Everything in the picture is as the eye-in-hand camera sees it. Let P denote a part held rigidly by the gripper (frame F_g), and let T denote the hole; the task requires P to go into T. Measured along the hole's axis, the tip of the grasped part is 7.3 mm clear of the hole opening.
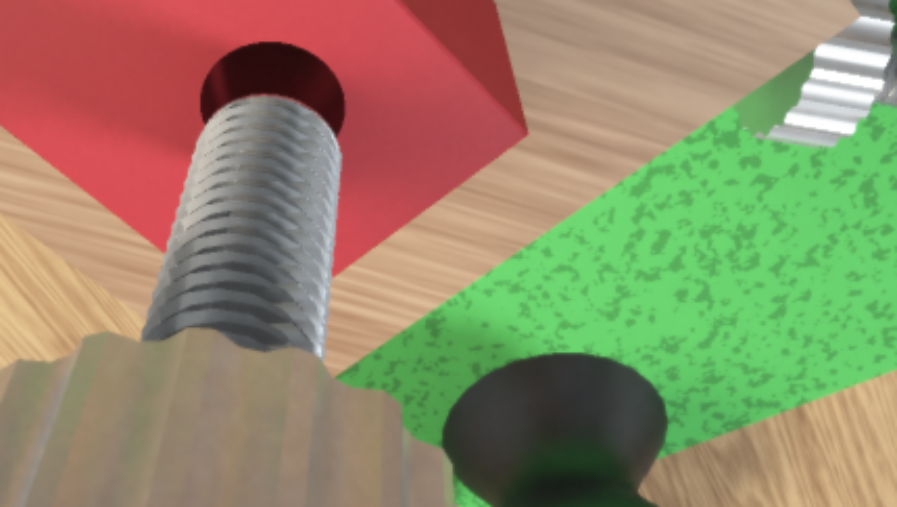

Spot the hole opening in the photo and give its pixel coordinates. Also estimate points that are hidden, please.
[272, 107]
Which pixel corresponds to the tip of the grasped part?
[269, 154]
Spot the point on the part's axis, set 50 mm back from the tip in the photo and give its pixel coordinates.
[221, 418]
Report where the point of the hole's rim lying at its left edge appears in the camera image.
[200, 98]
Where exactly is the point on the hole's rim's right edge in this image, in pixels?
[344, 116]
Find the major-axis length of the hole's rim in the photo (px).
146 px
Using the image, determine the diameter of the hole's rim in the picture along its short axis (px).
126 px
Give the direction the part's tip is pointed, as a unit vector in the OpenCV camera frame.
[0.03, -0.58, 0.81]
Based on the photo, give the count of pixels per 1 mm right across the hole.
7.1
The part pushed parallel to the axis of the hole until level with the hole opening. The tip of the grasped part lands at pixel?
[272, 126]
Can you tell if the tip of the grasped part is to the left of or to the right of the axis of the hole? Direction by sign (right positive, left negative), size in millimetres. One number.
0.3
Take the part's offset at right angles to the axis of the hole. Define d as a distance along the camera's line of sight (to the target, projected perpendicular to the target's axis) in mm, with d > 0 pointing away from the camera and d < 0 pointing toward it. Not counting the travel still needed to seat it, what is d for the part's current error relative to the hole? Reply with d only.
3.2
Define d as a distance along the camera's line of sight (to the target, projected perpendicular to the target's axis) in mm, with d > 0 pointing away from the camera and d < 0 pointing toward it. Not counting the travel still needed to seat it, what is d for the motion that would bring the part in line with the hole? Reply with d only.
-3.2
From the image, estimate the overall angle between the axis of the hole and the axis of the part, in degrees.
2 degrees
